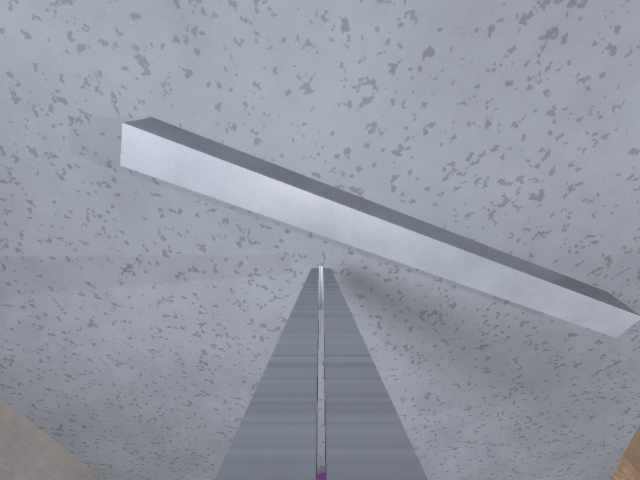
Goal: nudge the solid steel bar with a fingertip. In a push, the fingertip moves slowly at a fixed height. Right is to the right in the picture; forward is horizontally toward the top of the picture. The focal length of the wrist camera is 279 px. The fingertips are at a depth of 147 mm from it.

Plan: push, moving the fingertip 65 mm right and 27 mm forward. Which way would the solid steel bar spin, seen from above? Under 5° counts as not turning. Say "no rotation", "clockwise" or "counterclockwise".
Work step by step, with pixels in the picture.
The push goes from [321, 276] to [456, 230].
In the picture, it goes mostly right.
The center of mass is at [412, 241].
The push's line passes through the center of mass.
Pushing right, through the center of mass, slides it with almost no turn.
Answer: no rotation
